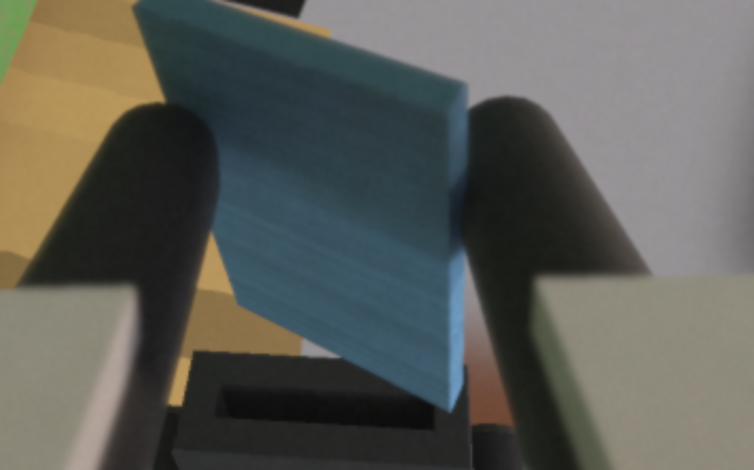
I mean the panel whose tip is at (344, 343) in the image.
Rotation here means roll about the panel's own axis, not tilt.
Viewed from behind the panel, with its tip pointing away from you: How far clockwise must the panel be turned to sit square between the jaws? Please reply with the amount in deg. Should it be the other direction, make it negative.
-30
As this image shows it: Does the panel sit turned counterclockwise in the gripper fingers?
no
